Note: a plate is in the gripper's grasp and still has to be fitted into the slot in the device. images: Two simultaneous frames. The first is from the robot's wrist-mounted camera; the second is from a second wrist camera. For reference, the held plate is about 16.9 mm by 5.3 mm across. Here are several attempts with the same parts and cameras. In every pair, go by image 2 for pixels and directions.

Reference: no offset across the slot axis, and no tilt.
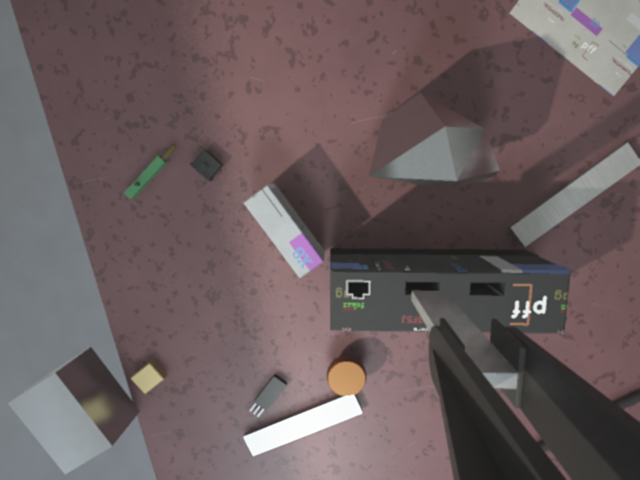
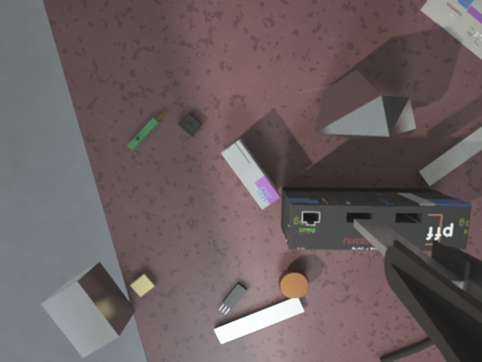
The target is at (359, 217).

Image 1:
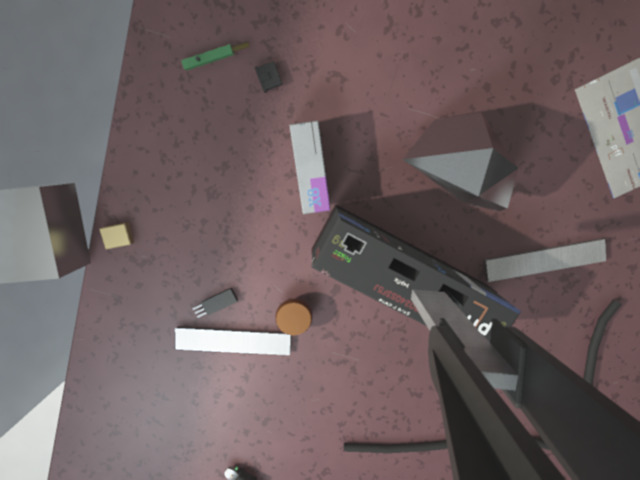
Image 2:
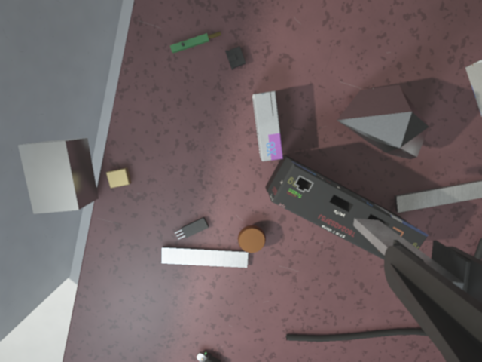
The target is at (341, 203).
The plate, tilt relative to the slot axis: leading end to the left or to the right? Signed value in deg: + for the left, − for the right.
-2
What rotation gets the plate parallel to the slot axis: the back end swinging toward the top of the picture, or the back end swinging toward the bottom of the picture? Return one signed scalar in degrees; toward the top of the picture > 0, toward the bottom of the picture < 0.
-2
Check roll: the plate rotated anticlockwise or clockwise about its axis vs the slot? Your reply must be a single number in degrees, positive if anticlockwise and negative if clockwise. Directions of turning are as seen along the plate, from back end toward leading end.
23
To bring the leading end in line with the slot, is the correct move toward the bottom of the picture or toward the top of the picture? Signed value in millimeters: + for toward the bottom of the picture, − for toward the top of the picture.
-2
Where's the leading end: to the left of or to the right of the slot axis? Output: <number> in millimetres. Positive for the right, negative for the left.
4
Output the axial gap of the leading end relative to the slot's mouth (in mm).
42

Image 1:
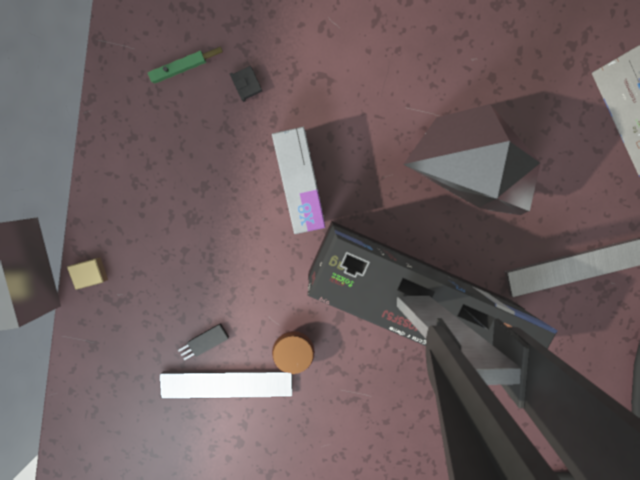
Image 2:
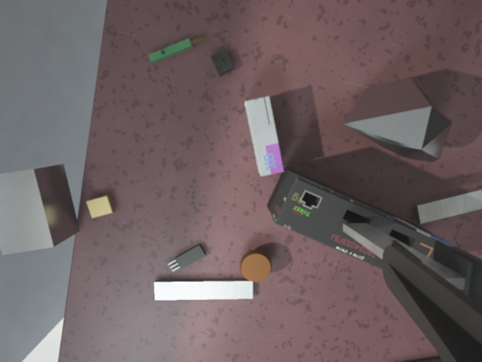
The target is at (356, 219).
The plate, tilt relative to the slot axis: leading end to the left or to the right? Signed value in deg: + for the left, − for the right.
4
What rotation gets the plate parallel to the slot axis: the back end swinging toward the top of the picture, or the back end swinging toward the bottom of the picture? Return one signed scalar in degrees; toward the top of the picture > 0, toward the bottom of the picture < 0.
-2
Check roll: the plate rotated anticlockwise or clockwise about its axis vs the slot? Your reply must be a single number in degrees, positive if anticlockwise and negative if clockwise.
24
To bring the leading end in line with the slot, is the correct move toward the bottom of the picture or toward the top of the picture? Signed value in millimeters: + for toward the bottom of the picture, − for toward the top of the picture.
-5
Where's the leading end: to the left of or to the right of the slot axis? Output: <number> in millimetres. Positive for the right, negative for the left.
-2
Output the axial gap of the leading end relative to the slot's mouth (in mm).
2

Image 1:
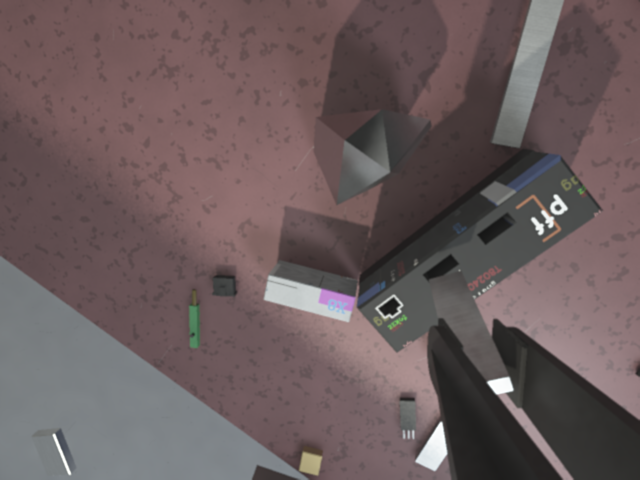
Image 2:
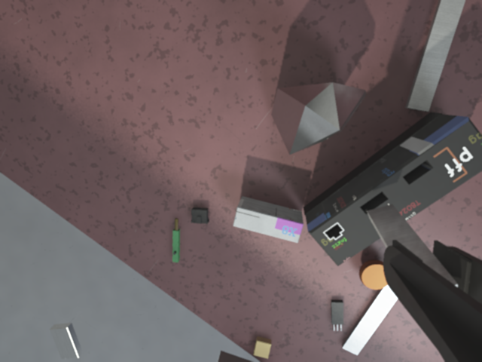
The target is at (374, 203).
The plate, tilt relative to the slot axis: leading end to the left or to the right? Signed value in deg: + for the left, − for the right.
-1
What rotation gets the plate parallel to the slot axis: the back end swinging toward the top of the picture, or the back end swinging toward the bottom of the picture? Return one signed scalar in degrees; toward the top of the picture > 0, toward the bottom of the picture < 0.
3
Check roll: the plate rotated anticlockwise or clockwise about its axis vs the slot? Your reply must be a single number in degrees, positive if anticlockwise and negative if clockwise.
-21
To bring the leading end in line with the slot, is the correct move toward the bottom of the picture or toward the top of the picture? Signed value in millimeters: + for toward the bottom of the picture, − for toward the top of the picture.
-1
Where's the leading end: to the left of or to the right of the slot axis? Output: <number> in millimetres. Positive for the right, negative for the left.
1
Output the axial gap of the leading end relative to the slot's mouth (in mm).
12

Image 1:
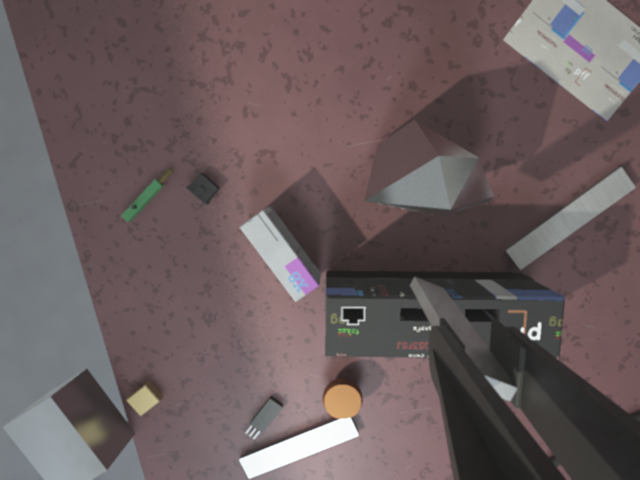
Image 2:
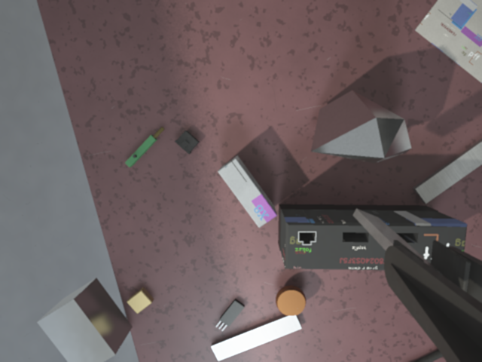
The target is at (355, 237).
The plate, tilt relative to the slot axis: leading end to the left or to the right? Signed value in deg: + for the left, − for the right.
1
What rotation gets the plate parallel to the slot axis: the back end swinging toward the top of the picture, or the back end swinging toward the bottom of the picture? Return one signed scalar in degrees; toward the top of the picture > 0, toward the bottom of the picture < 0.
5
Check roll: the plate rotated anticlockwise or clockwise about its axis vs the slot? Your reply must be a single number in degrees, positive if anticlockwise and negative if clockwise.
-22
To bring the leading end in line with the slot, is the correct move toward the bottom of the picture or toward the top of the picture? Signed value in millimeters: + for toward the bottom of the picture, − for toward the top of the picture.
19
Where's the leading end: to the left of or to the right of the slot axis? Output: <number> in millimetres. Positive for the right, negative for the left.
2
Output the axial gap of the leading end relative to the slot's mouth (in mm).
12

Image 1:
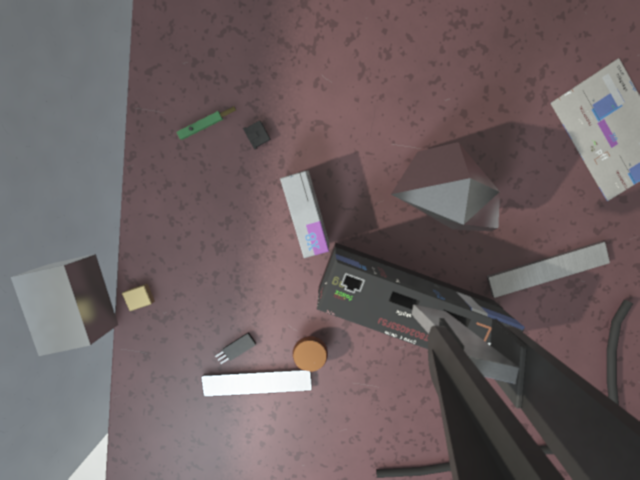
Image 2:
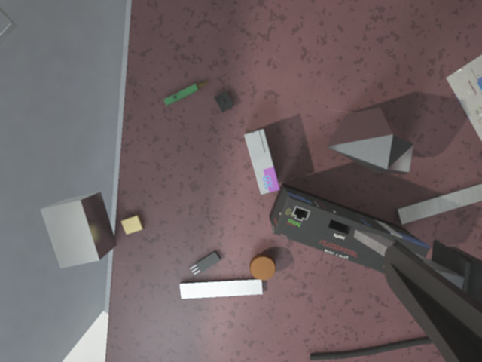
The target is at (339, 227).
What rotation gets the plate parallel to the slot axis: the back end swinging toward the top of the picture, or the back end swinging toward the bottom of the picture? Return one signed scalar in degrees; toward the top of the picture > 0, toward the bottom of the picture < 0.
-8
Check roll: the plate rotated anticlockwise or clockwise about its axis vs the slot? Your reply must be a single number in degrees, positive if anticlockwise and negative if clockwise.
8
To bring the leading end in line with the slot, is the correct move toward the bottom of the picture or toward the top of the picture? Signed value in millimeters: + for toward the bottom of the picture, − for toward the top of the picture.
10
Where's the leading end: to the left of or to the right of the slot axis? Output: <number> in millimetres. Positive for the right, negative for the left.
4
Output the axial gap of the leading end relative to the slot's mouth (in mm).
51
